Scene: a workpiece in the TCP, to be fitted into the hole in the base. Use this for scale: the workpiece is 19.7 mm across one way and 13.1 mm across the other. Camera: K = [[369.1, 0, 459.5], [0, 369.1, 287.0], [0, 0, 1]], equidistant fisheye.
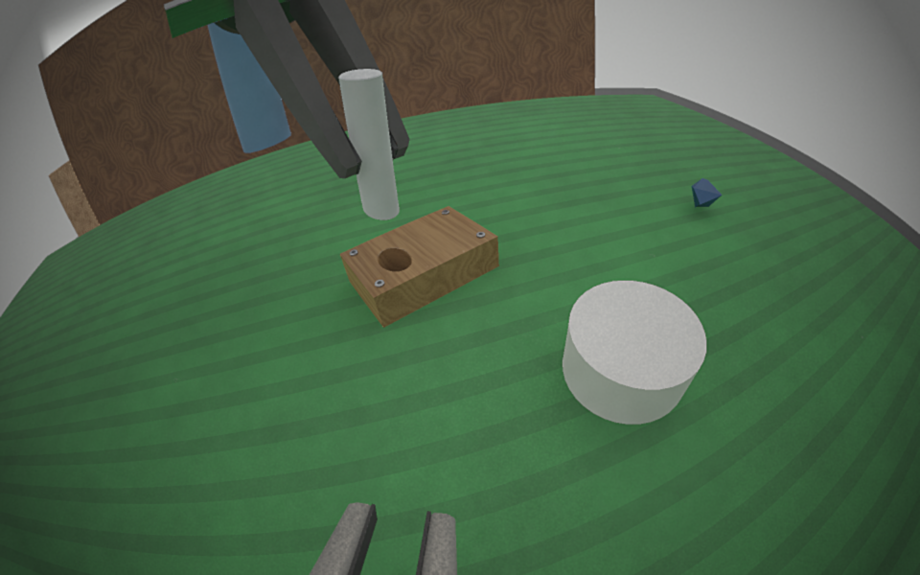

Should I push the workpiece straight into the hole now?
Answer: Not yet. Swing the workpiece's upper end 2.8° left and 6.0° away from the camera, pivoting on its tip. Roll it 3.4° clockwise, as seen from its upper end. Shift the workpiece 2 mm toward the camera. Then guide it straight in.
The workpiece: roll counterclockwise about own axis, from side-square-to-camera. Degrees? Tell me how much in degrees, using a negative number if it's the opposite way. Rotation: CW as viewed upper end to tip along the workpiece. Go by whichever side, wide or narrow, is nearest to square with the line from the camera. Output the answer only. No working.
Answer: 23.6
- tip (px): (380, 208)
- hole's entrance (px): (394, 258)
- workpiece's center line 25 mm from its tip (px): (371, 153)
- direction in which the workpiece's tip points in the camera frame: [0.02, 0.70, 0.72]
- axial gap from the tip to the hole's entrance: 24 mm
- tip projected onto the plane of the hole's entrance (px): (392, 257)
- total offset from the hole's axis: 2 mm
